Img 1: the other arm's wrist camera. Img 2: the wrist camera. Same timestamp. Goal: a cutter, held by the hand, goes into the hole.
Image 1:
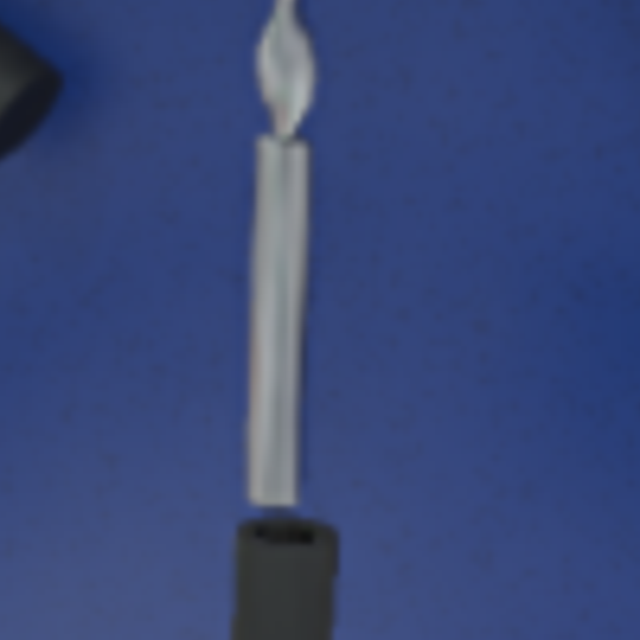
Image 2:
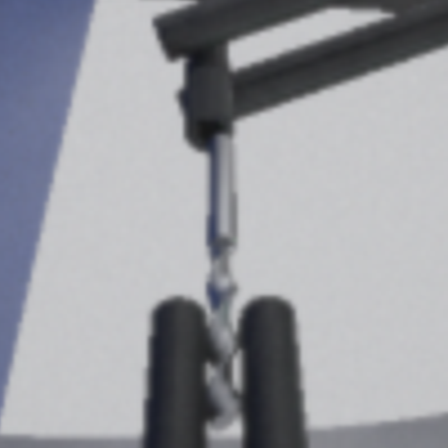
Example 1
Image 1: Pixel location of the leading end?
(273, 502)
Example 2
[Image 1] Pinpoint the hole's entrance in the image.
(287, 532)
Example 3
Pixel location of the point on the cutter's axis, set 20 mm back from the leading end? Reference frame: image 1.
(281, 246)
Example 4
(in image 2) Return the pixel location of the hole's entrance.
(209, 131)
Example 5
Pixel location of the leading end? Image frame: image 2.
(221, 145)
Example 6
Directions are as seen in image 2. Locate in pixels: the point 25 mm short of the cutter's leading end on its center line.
(222, 233)
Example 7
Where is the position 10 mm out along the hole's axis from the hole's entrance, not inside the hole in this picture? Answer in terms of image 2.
(210, 162)
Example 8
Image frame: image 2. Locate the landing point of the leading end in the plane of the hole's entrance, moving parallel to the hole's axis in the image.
(220, 136)
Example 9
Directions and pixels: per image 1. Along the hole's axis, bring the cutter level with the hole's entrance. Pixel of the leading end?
(271, 539)
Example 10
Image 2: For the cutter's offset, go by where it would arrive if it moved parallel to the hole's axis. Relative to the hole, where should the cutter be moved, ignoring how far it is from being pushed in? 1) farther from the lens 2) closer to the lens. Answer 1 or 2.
2
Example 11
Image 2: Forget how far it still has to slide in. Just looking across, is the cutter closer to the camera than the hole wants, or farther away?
farther away
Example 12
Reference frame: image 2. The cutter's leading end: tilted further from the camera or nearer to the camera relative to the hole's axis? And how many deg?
1° nearer
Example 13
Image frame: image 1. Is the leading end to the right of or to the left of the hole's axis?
left
